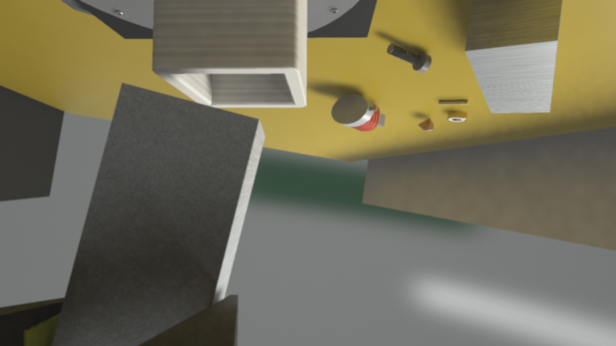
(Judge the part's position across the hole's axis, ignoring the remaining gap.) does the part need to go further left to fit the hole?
no
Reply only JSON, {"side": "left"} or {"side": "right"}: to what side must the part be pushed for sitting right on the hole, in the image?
{"side": "right"}
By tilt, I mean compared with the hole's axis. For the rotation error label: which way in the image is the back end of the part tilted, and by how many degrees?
Left, 12.8°
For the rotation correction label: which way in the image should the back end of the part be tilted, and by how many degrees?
Right, 12.8°
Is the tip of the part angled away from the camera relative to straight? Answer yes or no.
no
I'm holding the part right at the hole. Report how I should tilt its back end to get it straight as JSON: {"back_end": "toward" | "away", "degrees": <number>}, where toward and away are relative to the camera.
{"back_end": "toward", "degrees": 4.6}
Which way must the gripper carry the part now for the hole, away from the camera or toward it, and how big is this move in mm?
Away from the camera, 22.8 mm.
